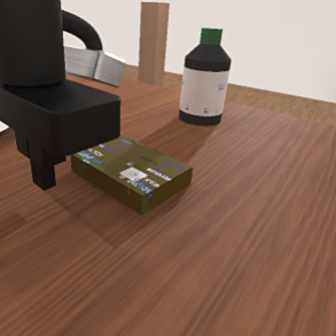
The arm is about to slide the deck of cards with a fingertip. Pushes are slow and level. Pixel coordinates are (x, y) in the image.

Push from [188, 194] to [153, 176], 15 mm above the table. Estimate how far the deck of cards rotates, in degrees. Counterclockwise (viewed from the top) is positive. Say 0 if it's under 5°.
0
